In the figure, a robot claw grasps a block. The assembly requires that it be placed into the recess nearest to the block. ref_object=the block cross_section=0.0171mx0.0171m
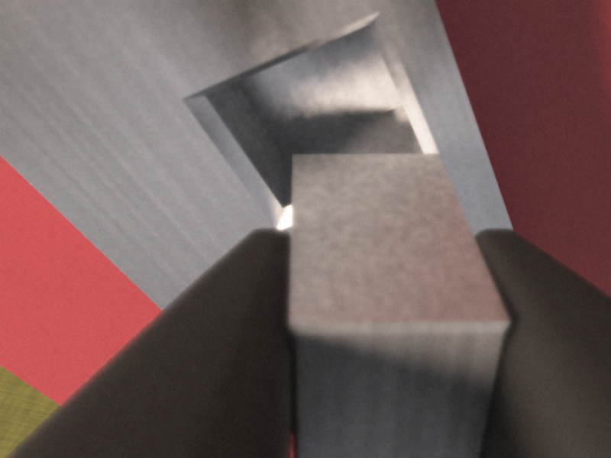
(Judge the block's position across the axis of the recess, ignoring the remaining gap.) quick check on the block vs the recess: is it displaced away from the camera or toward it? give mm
away from the camera, 5.5 mm
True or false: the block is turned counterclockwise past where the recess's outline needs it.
False
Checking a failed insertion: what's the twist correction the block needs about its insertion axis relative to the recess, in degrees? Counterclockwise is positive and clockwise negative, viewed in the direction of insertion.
25°
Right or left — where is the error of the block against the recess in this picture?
Right
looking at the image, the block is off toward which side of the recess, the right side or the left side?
the right side
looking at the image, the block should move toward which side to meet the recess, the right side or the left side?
the left side
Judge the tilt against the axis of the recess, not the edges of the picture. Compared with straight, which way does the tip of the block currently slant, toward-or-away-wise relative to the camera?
Away from the camera
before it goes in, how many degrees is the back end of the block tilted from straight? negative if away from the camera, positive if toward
+14°
